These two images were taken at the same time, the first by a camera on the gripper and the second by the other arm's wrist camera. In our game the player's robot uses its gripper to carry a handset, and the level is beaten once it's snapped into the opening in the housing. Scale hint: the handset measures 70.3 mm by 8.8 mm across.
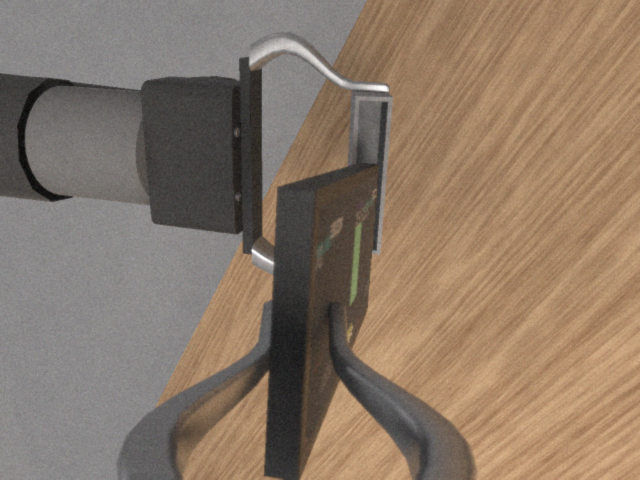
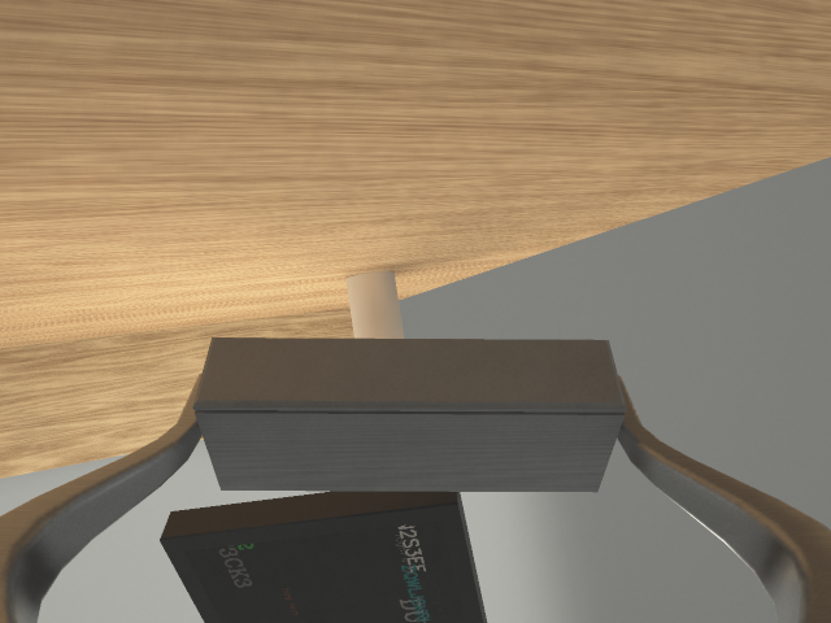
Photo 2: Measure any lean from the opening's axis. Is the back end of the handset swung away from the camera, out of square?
No

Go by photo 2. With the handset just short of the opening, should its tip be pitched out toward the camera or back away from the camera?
Out toward the camera

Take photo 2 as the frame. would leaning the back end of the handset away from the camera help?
yes

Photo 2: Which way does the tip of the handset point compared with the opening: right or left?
Left

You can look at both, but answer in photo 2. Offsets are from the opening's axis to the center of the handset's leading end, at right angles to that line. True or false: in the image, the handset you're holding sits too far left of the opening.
True

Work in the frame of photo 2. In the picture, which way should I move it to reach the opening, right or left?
right

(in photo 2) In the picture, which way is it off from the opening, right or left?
left
